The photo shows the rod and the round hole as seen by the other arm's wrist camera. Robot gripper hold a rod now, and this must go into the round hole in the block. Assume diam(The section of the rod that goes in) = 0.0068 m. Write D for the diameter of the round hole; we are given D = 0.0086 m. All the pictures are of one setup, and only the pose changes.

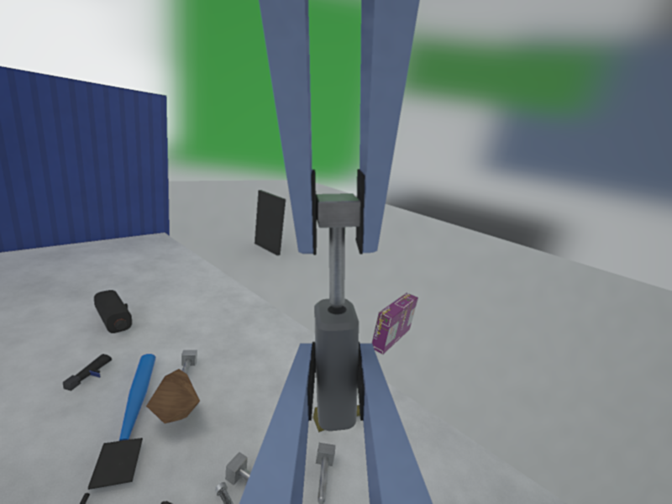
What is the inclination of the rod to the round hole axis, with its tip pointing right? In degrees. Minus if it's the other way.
0
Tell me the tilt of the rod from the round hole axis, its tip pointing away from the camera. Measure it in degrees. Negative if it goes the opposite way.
0
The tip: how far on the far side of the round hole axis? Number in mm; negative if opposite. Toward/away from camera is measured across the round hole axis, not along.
0.0
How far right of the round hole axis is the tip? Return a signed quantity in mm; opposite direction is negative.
0.0
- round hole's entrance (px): (337, 309)
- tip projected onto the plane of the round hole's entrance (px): (337, 309)
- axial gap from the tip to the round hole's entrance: 1.2 mm

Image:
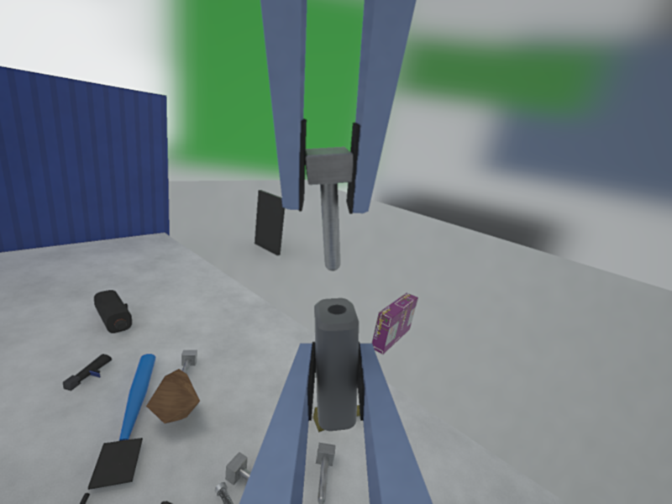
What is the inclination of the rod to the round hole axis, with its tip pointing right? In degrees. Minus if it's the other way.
+2
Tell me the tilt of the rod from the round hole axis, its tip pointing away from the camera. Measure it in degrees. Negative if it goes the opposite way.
+5
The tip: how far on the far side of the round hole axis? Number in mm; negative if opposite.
-0.1
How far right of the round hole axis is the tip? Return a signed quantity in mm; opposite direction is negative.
-1.8
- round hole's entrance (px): (337, 309)
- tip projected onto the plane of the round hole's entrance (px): (333, 309)
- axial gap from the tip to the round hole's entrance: 19.2 mm

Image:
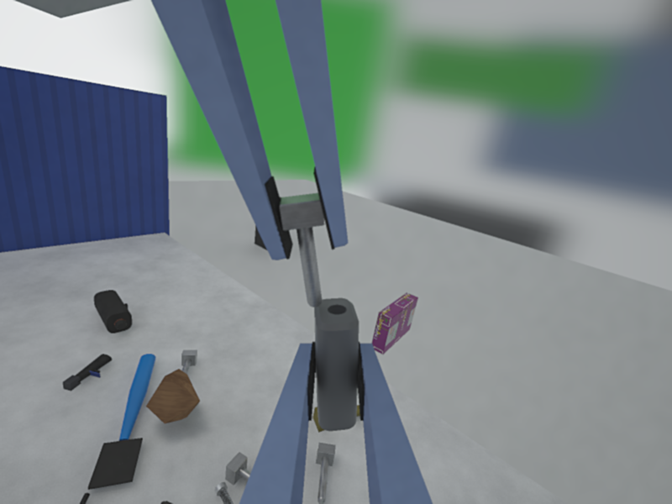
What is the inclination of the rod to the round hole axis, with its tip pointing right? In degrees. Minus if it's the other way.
+6
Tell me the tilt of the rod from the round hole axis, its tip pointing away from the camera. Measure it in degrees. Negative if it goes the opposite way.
0
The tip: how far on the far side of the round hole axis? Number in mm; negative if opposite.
+1.9
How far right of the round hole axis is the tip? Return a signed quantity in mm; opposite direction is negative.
-9.7
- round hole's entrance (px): (337, 309)
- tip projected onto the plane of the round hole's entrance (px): (315, 307)
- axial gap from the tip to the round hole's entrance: 0.7 mm

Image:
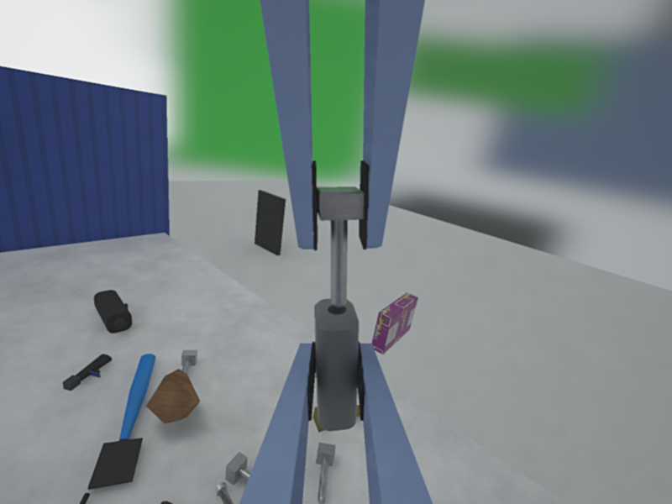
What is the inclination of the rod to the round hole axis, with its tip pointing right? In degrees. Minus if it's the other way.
0
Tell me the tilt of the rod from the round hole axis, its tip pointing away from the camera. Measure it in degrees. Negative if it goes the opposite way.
-2
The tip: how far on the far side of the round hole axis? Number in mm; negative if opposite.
-6.3
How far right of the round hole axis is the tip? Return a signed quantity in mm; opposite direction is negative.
+0.7
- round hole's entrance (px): (337, 309)
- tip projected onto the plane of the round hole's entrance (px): (338, 317)
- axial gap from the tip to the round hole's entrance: 5.1 mm

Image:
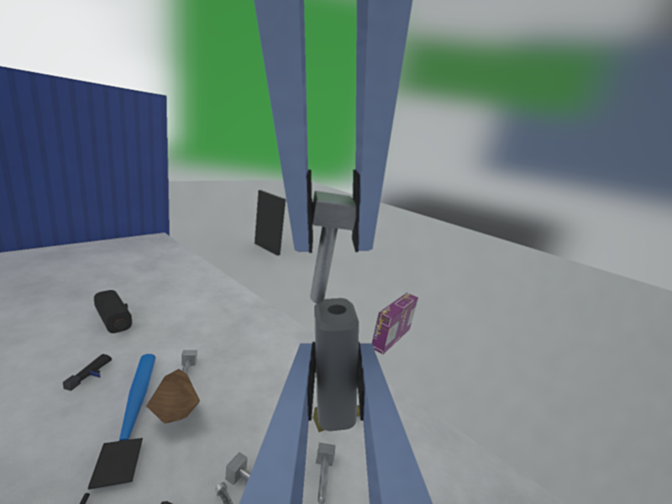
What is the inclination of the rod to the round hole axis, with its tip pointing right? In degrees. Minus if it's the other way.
-10
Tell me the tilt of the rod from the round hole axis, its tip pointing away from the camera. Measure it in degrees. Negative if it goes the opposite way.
+3
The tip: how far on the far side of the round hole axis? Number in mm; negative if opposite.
+4.6
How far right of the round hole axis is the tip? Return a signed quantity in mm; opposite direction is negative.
-9.3
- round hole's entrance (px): (337, 309)
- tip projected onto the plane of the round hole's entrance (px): (316, 304)
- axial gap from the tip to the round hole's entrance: 1.3 mm
